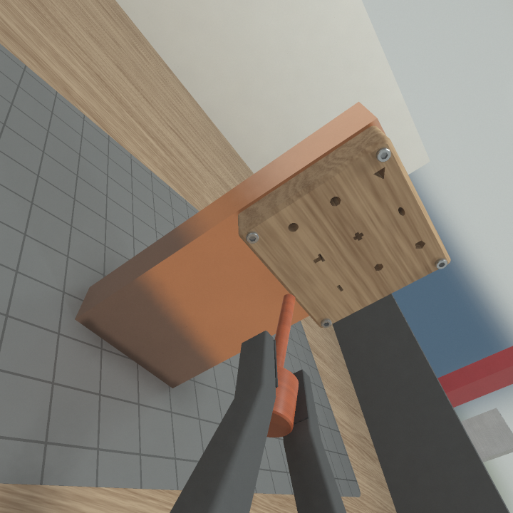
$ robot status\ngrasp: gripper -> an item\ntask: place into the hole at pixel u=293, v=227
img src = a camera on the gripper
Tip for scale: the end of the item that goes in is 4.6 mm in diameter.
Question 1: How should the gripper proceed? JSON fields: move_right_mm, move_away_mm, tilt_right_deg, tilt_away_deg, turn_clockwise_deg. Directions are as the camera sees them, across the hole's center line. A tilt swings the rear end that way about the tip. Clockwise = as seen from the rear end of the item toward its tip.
{"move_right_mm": 8.1, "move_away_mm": -2.9, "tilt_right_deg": 15, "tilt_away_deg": -1, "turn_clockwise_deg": 0}

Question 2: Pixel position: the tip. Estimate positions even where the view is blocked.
[289, 297]

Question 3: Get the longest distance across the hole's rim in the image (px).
10 px

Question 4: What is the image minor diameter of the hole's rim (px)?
9 px

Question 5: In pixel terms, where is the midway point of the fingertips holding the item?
[276, 361]

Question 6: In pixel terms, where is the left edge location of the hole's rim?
[288, 228]

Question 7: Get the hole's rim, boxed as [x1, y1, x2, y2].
[288, 222, 298, 231]

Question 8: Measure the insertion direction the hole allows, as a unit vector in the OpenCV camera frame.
[-0.06, -0.57, 0.82]

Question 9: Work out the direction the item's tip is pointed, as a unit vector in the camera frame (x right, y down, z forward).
[0.20, -0.62, 0.76]

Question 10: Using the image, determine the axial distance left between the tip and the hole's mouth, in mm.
43.9 mm

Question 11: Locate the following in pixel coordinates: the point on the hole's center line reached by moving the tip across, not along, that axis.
[309, 287]

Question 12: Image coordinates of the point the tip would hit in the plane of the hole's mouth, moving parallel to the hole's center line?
[277, 236]
